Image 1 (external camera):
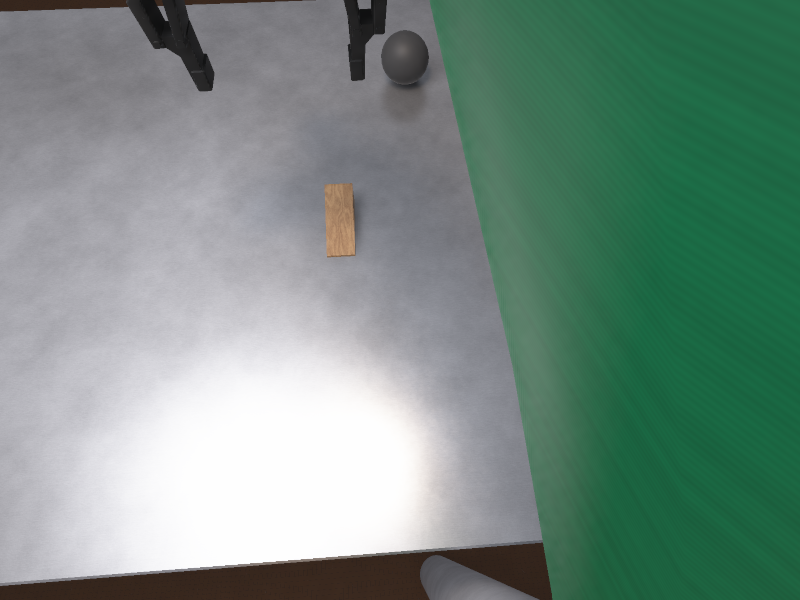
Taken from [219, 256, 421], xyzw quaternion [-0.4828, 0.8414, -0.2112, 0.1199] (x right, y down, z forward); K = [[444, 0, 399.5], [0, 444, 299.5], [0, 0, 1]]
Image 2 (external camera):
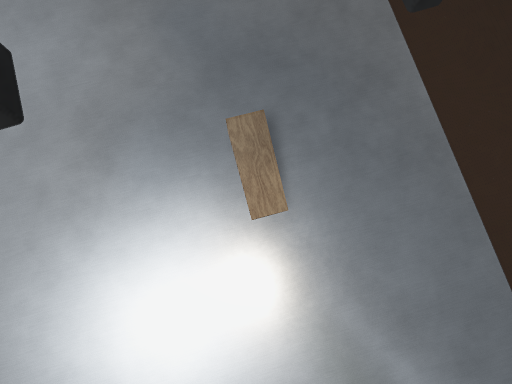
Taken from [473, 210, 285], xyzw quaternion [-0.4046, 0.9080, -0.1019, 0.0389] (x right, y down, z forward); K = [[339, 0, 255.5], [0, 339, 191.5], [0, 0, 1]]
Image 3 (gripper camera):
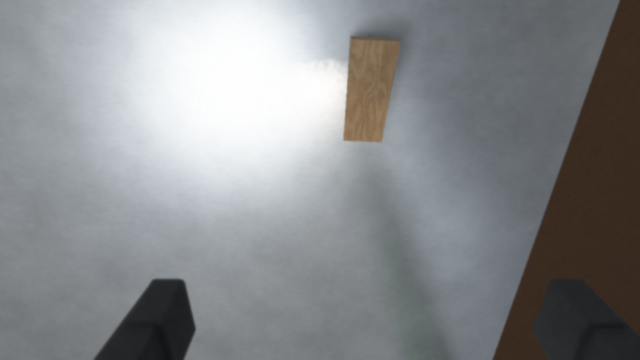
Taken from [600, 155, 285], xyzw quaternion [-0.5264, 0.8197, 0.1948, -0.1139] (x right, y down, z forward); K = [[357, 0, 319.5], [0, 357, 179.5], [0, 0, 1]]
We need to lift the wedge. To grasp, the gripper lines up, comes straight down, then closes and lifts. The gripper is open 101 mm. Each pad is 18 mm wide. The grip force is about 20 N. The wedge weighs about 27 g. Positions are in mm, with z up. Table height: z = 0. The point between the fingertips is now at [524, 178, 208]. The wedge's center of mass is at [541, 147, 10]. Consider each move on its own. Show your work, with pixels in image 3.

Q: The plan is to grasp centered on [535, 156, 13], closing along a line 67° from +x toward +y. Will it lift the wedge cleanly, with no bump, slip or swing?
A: Open fingertips: [295, 94] and [429, 90]
Their height above the table: 13 mm
Way in: clear.
The fingers overlap it by 8 mm from their tips.
Width at the pads: 33 mm
Once gripped, the pads press on it head-on.
Weight: about 27 g
Center of mass: [369, 80], 9 mm horizontally from the middle of where it's gripped
The pads can hold that.
Answer: Yes

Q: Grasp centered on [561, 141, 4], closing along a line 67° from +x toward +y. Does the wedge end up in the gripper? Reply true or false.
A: Open fingertips: [298, 52] and [434, 48]
Their height above the table: 4 mm
Way in: clear.
The fingers overlap it by 26 mm from their tips.
Width at the pads: 31 mm
Once gripped, the pads press on it head-on.
Weight: about 27 g
Center of mass: [369, 80], 23 mm horizontally from the middle of where it's gripped
The pads can hold that.
Answer: true

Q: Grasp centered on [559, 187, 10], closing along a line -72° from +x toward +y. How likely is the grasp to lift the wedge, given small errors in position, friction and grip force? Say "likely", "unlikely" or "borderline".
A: Open fingertips: [264, 123] and [362, 31]
Their height above the table: 10 mm
Way in: a finger hits the wedge at [371, 40].
Answer: unlikely

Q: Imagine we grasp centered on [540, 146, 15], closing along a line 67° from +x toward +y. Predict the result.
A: Open fingertips: [303, 84] and [440, 80]
Their height above the table: 15 mm
Way in: clear.
The fingers overlap it by 9 mm from their tips.
Width at the pads: 32 mm
Once gripped, the pads press on it head-on.
Weight: about 27 g
Center of mass: [369, 80], 1 mm horizontally from the middle of where it's gripped
The pads can hold that.
Answer: It's held firmly, and lifts cleanly.
